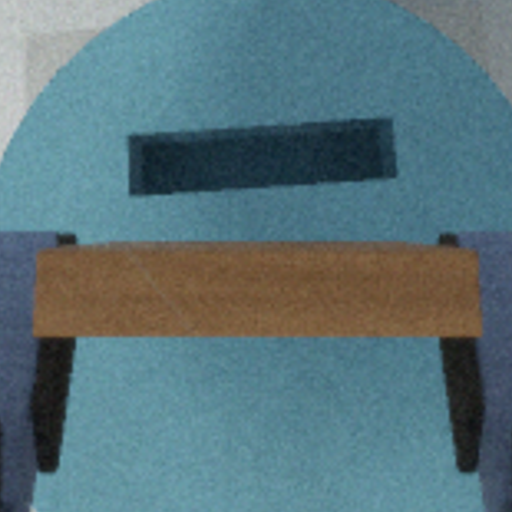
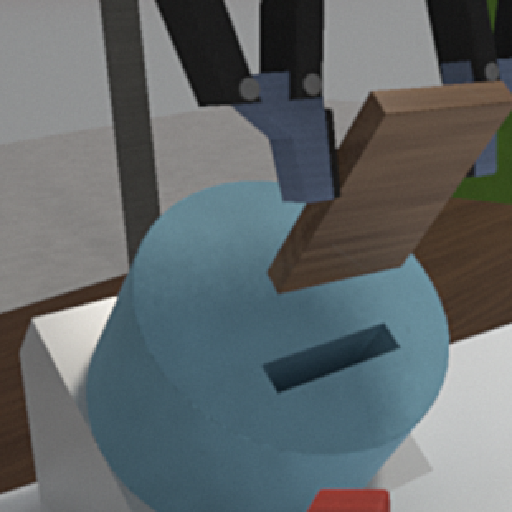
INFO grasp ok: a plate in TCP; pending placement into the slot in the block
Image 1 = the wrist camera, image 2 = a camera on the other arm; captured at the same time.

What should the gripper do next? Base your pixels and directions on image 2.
Twist the plate 4 deg anticlockwise, as seen from its tail end. Shift the plate 11.8 mm to the right and 9.1 mm toward the viewer. Then slide it straight in.
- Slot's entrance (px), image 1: (262, 156)
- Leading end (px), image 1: (257, 269)
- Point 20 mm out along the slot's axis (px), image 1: (262, 149)
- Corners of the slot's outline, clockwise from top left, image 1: (127, 134), (392, 116), (398, 178), (129, 197)
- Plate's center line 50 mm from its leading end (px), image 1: (257, 285)
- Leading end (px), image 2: (336, 269)
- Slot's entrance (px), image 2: (334, 356)
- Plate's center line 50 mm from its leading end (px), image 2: (418, 142)
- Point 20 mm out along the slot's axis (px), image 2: (364, 313)
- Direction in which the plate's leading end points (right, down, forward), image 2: [-0.49, 0.63, 0.60]
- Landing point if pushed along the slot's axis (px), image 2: (311, 309)
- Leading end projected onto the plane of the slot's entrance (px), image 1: (257, 265)
